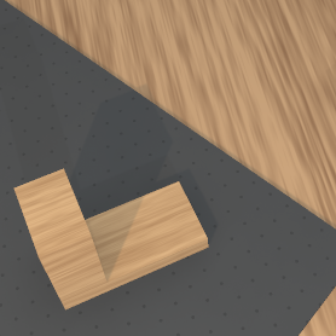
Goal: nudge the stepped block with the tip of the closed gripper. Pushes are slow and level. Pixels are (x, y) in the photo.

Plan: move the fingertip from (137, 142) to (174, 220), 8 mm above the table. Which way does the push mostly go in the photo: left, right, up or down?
down

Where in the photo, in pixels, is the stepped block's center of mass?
(88, 239)

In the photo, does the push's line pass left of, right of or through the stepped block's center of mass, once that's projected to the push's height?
Right of it

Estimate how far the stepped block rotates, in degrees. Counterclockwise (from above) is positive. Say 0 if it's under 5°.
-29
